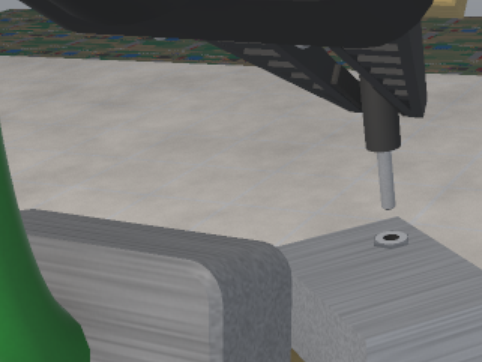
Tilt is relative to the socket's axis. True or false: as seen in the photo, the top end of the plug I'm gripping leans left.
True
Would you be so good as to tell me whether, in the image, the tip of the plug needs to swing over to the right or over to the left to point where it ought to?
It needs to swing 2° over to the left.
